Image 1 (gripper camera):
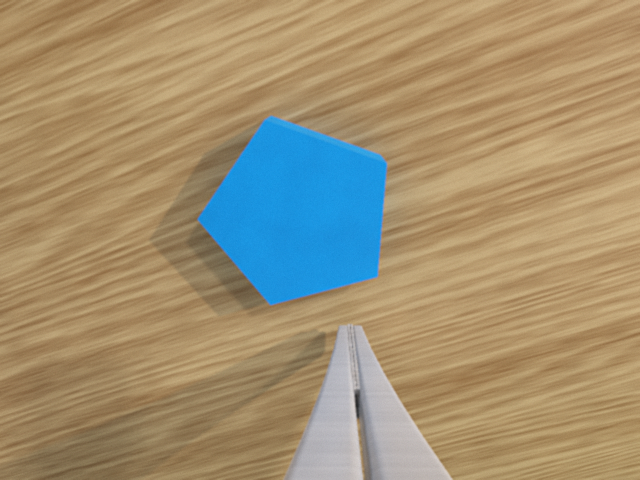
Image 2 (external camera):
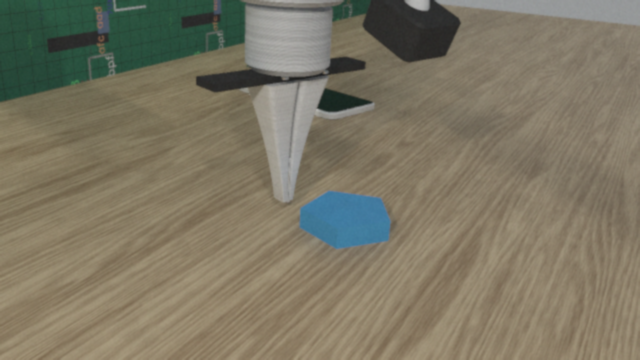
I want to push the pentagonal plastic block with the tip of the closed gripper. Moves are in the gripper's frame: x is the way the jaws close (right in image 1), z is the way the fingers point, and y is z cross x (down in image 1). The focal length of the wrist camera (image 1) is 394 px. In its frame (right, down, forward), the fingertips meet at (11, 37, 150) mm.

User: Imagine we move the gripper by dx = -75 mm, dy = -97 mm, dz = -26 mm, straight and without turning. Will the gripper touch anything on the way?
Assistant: Yes.
